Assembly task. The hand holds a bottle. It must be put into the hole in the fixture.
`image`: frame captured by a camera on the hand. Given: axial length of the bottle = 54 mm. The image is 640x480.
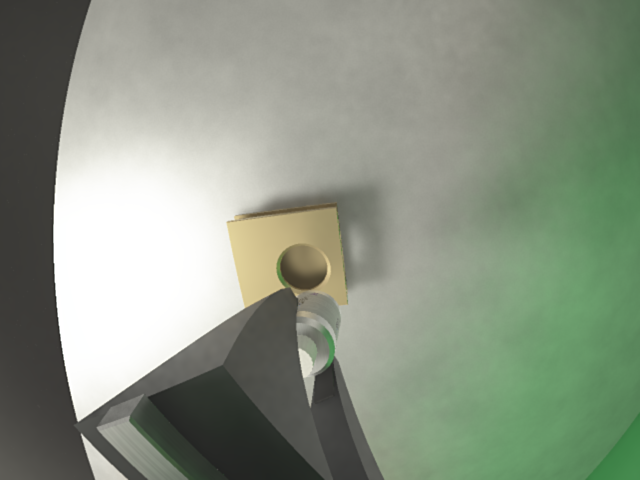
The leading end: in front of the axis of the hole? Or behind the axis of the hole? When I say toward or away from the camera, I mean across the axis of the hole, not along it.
behind
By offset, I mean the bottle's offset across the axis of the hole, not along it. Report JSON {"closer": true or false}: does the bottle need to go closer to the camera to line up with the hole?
{"closer": true}
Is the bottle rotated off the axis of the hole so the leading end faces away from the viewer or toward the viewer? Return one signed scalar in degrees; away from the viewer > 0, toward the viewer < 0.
7
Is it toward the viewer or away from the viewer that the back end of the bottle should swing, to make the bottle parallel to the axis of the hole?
away
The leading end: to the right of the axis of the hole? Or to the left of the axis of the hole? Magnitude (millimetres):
11.5 mm right
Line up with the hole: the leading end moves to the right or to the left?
left
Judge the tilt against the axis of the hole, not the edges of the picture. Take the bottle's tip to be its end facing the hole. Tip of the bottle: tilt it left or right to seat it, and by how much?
Left by 6°
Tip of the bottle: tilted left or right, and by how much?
Right by 6°
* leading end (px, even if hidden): [314, 314]
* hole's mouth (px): [303, 269]
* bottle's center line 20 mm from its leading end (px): [308, 329]
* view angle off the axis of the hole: 21 degrees
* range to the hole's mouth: 21.5 cm
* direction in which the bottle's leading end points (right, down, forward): [0.12, -0.13, 0.98]
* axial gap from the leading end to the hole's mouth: 44.1 mm
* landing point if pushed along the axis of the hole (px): [319, 281]
